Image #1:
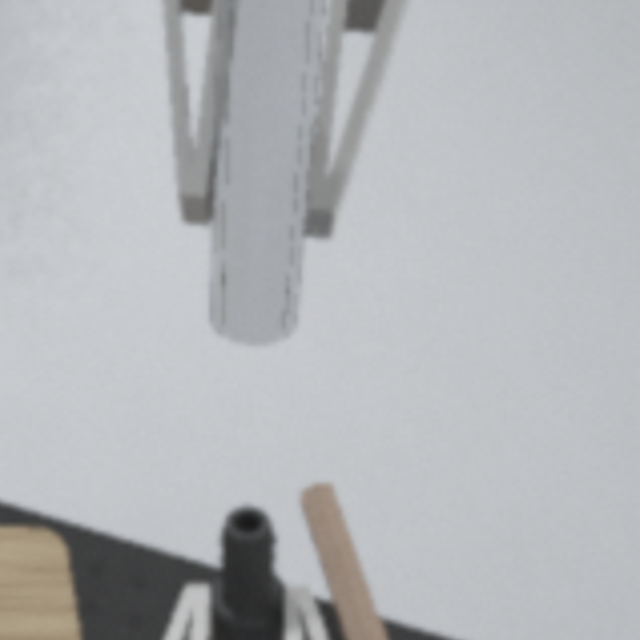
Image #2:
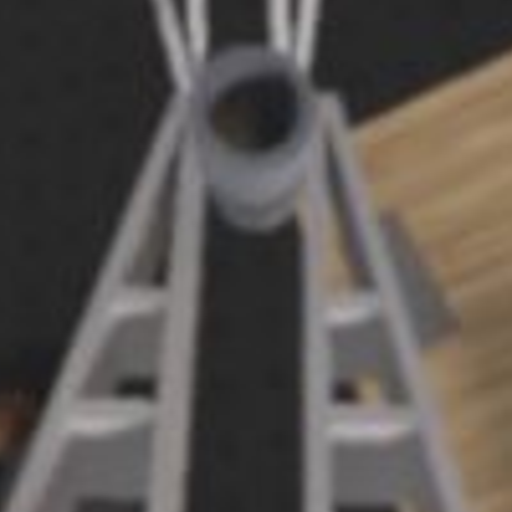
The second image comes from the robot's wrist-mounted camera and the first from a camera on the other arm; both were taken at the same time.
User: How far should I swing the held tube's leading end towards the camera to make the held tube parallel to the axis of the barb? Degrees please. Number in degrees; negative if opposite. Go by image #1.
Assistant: 1
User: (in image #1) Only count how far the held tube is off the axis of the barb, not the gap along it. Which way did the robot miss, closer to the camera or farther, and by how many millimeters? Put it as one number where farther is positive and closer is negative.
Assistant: +11.9 mm
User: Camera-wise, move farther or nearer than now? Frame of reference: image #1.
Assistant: Nearer
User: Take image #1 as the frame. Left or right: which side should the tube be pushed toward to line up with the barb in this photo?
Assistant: left
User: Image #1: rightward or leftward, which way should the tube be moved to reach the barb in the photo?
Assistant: leftward
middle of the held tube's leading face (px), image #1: (253, 319)
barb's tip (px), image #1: (247, 522)
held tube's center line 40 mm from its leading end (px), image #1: (270, 8)
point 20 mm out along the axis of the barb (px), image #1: (246, 408)
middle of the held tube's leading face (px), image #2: (256, 182)
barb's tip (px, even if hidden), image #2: (247, 112)
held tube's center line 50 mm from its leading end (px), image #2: (253, 114)
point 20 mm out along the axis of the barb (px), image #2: (254, 88)
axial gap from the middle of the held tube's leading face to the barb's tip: 24.2 mm
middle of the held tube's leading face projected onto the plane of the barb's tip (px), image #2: (247, 201)
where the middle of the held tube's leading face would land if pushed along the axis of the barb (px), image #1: (254, 459)
